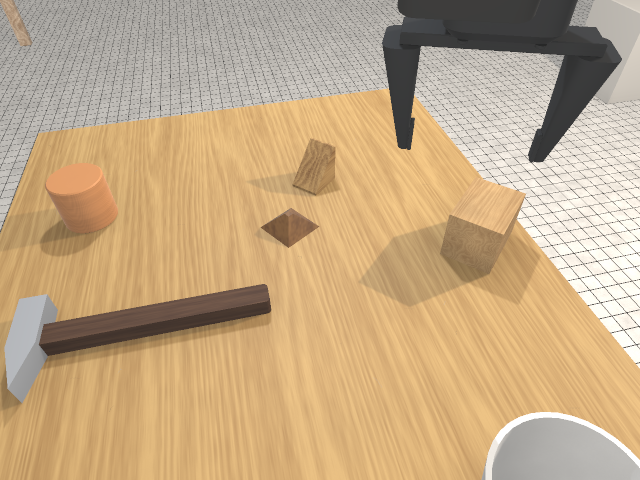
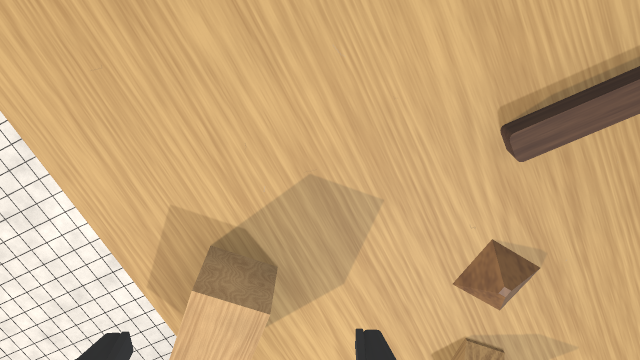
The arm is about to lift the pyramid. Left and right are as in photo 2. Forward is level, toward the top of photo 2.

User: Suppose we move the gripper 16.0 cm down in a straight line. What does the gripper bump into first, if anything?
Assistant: Nothing
